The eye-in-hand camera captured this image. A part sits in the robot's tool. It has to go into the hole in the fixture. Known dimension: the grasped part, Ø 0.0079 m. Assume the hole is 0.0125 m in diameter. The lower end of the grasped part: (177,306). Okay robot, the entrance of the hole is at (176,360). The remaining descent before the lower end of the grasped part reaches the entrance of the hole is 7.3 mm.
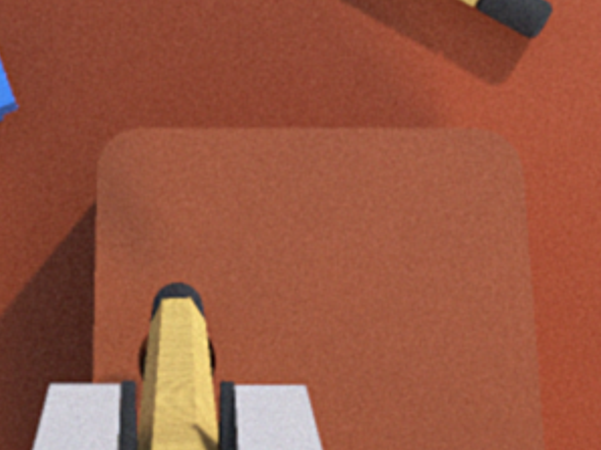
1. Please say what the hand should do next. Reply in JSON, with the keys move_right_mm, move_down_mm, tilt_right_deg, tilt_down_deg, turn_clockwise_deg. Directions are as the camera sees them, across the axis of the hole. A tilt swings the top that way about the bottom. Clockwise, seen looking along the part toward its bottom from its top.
{"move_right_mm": -0.2, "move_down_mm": 7.8, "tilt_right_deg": 0, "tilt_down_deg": -15, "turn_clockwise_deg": 0}
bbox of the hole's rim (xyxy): [137, 321, 215, 401]
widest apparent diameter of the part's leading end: 38 px
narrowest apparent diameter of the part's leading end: 38 px
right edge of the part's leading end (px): (196,306)
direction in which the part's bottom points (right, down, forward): [0.01, 0.03, 1.00]
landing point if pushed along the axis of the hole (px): (177,311)
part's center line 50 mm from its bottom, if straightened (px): (177,269)
